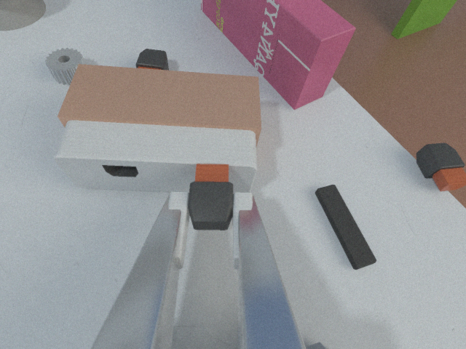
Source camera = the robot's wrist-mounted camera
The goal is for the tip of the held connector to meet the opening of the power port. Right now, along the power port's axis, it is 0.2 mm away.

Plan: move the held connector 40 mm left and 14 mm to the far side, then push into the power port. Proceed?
Not yet. Turn the held connector 4° clockwise, as seen from its back end. Then make that move, and push it straight in.
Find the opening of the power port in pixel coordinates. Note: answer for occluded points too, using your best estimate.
(121, 171)
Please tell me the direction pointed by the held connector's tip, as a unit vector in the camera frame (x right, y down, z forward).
[0.01, -0.87, 0.50]
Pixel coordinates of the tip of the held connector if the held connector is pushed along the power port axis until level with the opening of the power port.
(213, 168)
